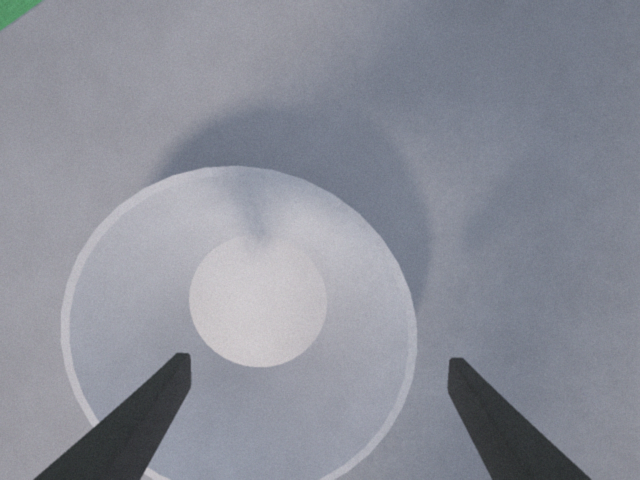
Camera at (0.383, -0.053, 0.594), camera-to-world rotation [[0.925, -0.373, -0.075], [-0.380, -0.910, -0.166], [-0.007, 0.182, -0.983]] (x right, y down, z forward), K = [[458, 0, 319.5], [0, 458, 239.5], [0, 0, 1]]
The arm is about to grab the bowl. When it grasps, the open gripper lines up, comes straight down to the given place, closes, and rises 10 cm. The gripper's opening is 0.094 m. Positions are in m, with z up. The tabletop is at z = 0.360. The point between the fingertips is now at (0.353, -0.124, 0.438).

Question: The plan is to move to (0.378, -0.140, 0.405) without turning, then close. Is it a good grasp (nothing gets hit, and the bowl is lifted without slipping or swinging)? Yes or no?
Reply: No
